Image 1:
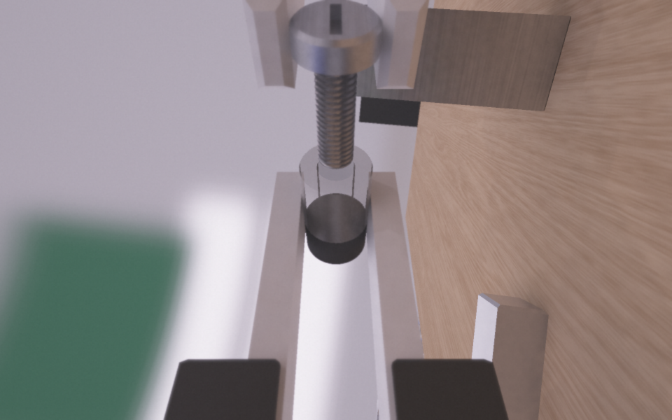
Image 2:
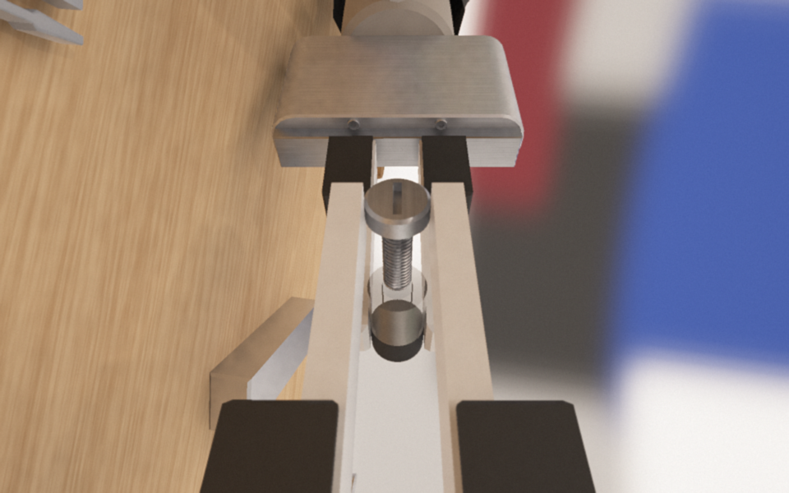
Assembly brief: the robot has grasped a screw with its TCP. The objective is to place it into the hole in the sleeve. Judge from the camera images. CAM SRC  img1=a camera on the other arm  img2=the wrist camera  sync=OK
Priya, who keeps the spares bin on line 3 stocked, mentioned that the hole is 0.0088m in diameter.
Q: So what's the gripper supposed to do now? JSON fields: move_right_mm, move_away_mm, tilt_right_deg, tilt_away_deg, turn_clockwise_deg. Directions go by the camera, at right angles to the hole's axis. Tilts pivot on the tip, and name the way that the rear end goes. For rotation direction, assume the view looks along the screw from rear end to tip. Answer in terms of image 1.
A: {"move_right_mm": 0.0, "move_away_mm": 0.0, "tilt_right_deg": 0, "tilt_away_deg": 0, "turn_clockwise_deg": 0}
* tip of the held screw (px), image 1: (335, 157)
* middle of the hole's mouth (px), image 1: (336, 166)
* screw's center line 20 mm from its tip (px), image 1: (335, 77)
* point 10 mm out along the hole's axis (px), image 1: (336, 132)
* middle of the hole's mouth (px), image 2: (397, 286)
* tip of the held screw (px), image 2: (397, 279)
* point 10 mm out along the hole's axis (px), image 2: (397, 263)
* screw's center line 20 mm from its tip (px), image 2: (397, 230)
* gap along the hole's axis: 2.9 mm
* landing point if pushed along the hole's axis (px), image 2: (397, 286)
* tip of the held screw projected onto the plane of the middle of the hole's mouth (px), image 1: (335, 166)
